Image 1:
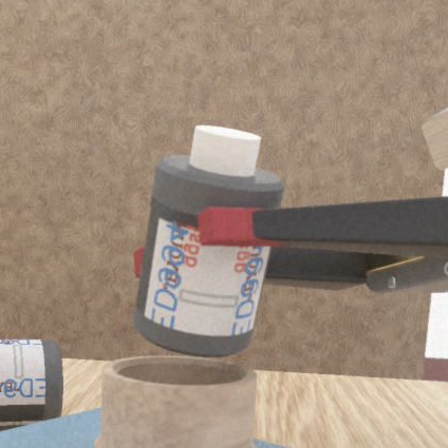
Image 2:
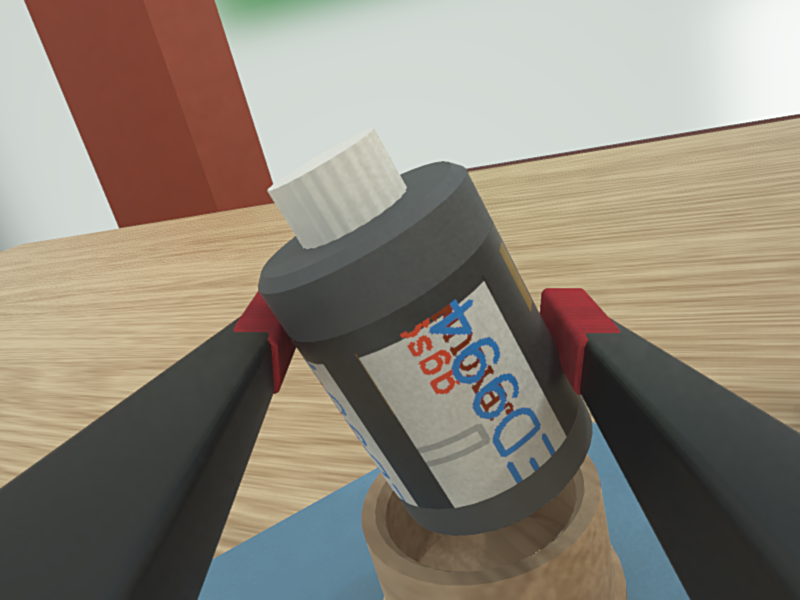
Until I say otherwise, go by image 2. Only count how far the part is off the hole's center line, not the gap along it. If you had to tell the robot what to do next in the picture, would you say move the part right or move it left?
I'd say move it left.
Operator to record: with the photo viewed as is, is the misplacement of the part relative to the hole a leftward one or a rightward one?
Rightward
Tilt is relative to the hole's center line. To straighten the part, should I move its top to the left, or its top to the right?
Top to the right
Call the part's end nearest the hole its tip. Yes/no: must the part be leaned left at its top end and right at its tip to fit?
no
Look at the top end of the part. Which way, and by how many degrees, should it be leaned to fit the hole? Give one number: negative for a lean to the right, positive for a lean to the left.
-15°
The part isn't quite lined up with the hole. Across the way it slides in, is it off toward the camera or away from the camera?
toward
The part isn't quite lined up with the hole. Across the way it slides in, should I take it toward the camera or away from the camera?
away
